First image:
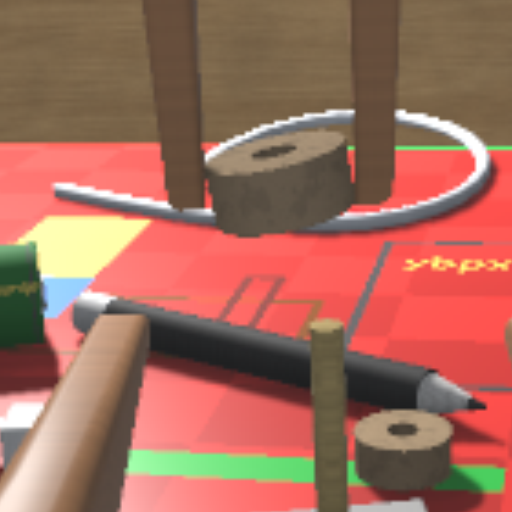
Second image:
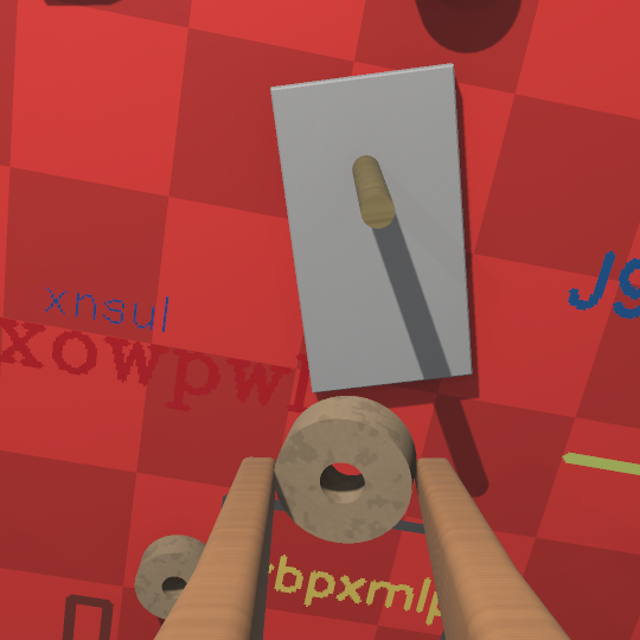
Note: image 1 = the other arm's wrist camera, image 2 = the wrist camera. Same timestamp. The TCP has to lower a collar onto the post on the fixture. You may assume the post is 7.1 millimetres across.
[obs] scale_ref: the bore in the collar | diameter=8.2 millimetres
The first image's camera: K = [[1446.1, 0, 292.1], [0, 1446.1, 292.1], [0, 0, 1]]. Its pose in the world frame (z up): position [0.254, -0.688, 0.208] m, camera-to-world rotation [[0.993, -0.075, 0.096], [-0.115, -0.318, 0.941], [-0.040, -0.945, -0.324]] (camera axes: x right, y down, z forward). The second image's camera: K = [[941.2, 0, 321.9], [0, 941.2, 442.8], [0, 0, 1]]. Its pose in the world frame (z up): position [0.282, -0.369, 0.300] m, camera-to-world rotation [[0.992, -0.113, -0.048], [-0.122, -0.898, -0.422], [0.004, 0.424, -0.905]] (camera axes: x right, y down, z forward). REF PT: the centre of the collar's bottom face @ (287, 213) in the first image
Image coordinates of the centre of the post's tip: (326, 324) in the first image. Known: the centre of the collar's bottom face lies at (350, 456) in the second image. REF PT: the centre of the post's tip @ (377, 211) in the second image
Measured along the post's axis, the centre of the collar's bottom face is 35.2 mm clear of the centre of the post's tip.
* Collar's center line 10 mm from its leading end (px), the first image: (275, 158)
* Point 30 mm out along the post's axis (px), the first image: (321, 184)
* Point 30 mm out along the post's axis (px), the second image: (387, 245)
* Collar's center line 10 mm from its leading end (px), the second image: (343, 480)
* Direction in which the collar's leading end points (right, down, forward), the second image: [0.16, -0.42, 0.89]
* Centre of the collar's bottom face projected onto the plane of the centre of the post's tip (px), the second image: (345, 387)
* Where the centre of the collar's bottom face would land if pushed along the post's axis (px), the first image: (295, 399)

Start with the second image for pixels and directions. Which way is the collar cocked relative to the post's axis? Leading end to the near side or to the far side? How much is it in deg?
Far side, 2°

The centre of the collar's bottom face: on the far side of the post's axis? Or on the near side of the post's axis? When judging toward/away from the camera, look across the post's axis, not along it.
Far side

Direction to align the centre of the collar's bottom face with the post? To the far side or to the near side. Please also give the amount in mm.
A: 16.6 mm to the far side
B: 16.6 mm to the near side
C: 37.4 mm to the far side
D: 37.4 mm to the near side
D

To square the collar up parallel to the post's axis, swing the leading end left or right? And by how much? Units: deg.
Left, 9°

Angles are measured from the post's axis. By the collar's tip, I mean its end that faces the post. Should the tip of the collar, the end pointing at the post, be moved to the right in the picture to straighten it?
No

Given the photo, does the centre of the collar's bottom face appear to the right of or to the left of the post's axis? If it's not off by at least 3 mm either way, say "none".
Left

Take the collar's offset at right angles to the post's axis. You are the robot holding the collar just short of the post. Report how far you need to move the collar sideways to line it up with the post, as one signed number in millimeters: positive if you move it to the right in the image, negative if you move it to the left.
+12.2 mm
